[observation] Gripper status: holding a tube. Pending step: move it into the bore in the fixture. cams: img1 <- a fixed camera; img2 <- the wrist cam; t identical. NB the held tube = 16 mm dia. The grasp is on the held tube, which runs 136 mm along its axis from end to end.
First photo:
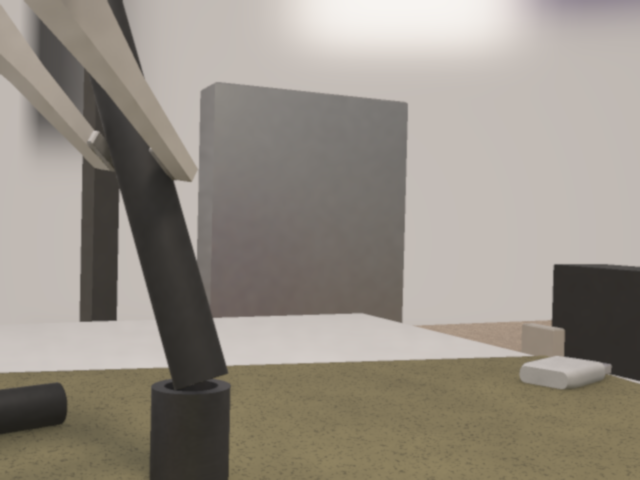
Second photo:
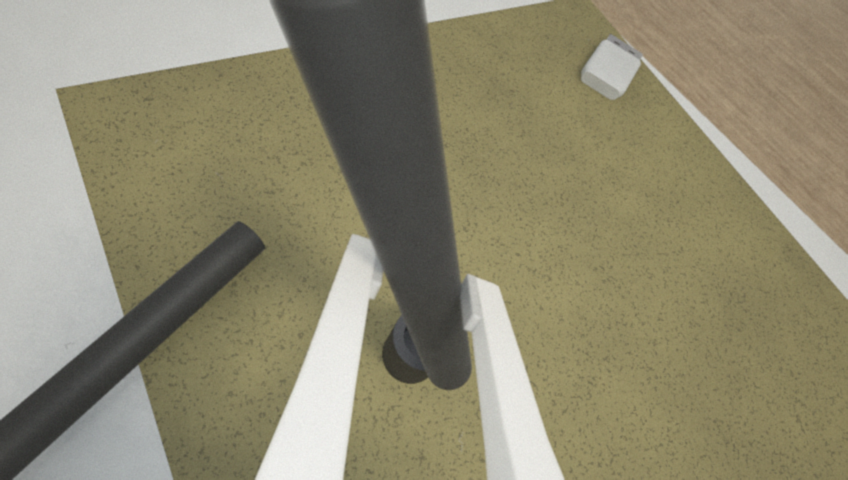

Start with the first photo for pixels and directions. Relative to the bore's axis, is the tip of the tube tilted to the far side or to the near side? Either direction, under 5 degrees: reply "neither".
near side

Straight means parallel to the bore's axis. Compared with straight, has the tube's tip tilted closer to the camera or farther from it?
Closer to the camera.

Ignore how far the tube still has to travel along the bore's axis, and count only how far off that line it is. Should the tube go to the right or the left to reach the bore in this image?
The left

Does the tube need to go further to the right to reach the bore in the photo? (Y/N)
N

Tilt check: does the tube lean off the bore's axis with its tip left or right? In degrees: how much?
17 degrees right

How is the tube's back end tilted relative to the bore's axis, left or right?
left

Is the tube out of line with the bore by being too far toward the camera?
Yes

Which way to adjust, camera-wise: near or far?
Far.
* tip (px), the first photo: (201, 381)
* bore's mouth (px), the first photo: (191, 385)
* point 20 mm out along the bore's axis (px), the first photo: (192, 319)
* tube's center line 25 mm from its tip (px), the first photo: (178, 298)
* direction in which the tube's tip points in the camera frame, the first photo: [0.29, 0.94, -0.15]
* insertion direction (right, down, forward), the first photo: [-0.02, 1.00, 0.02]
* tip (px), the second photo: (448, 367)
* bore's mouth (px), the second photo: (425, 337)
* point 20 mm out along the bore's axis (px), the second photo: (439, 321)
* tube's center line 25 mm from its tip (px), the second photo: (442, 342)
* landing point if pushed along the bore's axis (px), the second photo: (446, 369)
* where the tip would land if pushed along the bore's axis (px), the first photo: (201, 395)
